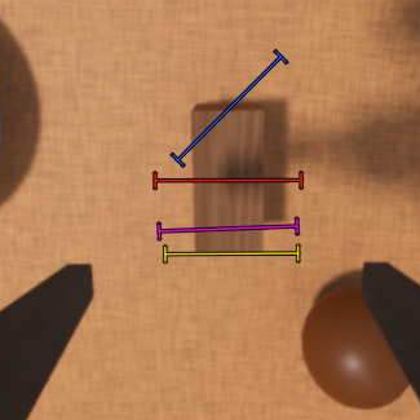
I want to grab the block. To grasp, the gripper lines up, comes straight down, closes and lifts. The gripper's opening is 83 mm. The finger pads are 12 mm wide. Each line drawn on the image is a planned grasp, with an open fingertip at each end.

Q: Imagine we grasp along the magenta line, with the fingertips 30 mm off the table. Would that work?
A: Yes
